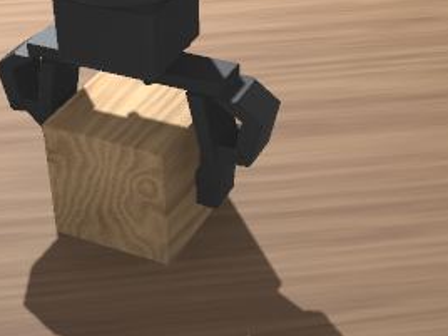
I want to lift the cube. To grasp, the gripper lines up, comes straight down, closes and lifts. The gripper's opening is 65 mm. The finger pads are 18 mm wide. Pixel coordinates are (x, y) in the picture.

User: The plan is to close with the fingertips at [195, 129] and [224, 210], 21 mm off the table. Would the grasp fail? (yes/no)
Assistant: yes
